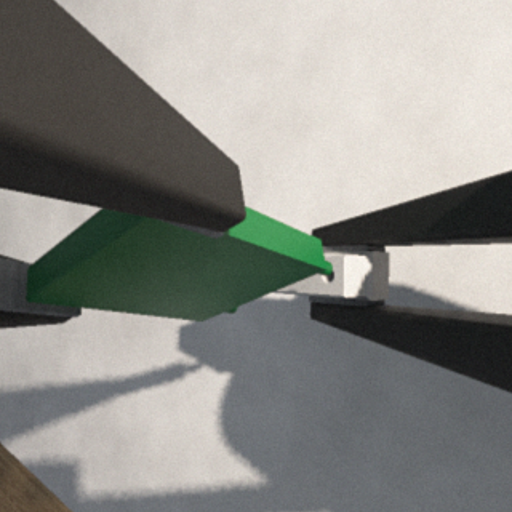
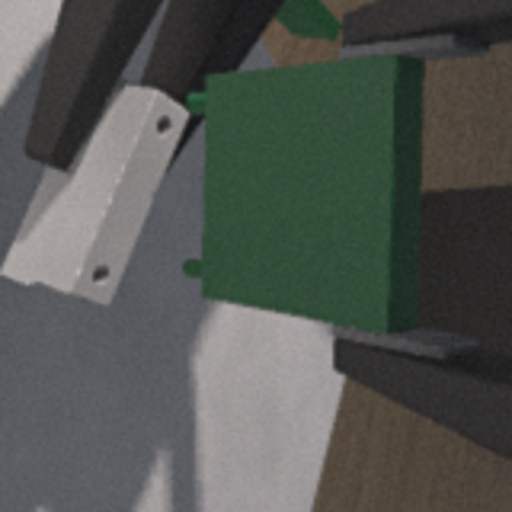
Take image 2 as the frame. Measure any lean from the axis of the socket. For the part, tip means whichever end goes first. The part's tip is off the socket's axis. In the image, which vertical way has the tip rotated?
Down

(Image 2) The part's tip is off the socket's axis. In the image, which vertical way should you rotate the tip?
Up

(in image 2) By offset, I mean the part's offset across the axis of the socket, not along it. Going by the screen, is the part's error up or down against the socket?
The error is up on the screen.

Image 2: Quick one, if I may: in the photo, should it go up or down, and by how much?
Down, 6 mm

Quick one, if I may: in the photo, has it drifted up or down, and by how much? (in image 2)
Up, 6 mm

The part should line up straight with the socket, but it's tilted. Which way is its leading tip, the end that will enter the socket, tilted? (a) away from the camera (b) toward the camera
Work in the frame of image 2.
a

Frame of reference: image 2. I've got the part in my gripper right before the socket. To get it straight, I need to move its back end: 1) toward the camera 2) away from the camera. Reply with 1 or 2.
2

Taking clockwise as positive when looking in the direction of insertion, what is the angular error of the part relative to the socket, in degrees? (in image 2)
-21.9°

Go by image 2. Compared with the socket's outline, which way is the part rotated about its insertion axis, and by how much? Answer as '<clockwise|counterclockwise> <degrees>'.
counterclockwise 21.9

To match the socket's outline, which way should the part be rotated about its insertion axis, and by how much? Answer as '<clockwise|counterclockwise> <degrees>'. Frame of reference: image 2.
clockwise 21.9

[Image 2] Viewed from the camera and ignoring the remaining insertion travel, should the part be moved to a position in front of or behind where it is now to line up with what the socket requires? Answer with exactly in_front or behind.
in_front

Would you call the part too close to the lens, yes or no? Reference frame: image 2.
No
